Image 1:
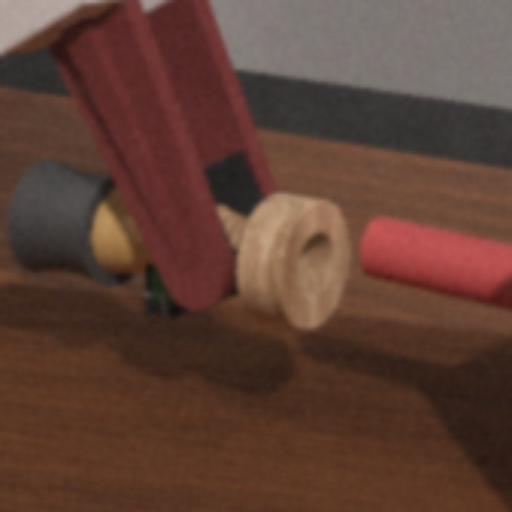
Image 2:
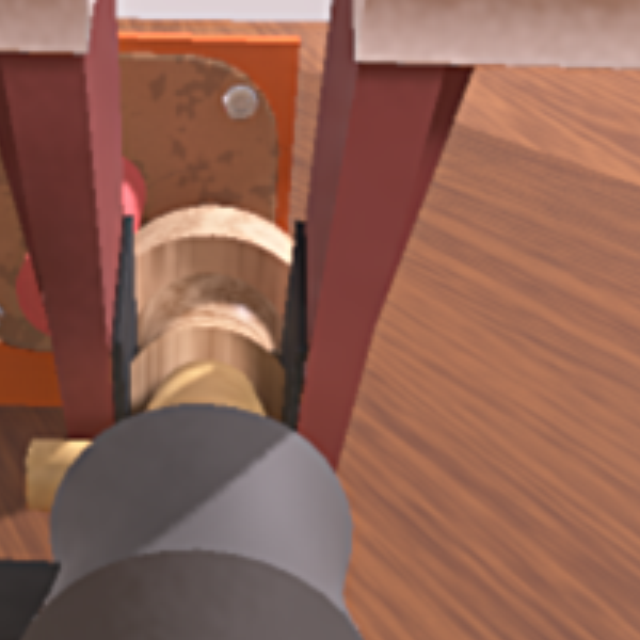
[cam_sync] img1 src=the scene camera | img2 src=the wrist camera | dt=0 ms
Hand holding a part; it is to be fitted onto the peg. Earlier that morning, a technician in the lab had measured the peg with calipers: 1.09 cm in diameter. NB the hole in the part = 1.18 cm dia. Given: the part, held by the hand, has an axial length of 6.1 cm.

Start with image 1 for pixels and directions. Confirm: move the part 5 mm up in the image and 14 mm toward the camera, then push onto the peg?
No. That move goes the wrong way. Swing the part's back end 3° up in the image, pivoting on its leading end. Move the part 5 mm up in the image and 14 mm away from the camera. Then push it straight on.

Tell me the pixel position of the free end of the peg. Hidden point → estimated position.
(375, 247)

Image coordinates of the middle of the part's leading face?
(316, 265)

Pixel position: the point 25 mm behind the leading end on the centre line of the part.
(199, 244)

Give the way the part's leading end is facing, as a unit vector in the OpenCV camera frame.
[0.81, 0.08, -0.58]

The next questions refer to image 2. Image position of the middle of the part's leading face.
(209, 312)

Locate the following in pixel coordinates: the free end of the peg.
(67, 291)

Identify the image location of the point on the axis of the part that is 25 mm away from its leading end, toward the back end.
(205, 423)

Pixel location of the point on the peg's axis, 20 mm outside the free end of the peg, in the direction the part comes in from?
(40, 361)

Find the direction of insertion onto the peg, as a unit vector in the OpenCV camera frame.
[0.06, -0.41, 0.91]

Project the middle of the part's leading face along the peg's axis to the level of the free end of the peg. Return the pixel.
(210, 303)

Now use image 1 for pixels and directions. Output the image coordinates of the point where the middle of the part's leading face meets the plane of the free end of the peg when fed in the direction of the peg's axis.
(331, 269)
